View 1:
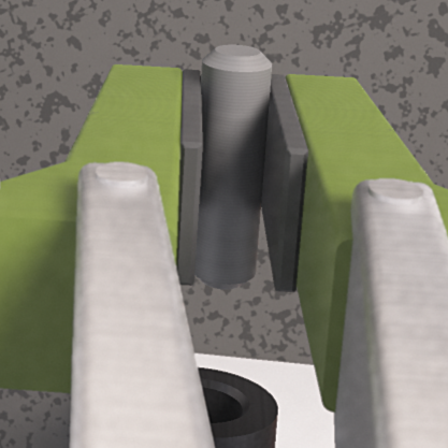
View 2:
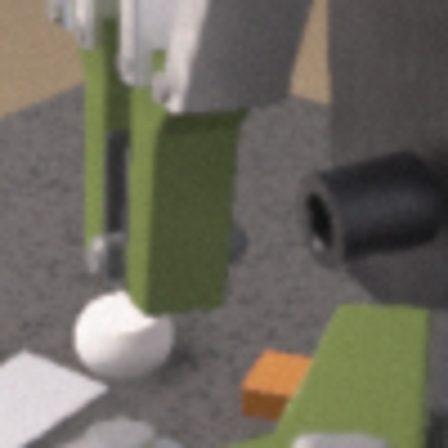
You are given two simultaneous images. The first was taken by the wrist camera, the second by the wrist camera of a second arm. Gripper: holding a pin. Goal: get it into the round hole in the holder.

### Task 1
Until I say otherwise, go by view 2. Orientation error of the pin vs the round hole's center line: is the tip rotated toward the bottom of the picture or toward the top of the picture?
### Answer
Down

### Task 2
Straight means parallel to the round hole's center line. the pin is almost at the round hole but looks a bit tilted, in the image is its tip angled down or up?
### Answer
its tip is angled down.

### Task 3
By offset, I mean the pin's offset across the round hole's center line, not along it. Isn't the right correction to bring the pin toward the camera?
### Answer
Yes

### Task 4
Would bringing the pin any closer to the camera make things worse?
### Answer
No

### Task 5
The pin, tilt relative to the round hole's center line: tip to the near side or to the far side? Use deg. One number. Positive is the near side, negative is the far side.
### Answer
-4.6

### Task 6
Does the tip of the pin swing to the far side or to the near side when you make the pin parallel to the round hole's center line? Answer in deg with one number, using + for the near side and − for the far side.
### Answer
4.6

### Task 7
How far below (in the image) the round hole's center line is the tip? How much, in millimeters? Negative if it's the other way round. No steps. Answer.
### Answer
-0.5

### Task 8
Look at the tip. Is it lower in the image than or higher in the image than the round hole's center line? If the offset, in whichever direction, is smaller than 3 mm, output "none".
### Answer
none
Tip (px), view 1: (222, 279)
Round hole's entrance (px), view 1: (200, 399)
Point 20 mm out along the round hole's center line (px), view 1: (210, 252)
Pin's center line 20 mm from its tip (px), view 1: (232, 134)
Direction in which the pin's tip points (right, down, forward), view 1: [-0.04, 0.97, 0.24]
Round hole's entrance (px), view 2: (319, 222)
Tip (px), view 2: (241, 240)
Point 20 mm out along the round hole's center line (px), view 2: (228, 246)
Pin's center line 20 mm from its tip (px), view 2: (147, 252)
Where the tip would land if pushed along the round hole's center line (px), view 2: (315, 221)
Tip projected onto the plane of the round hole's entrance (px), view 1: (212, 399)
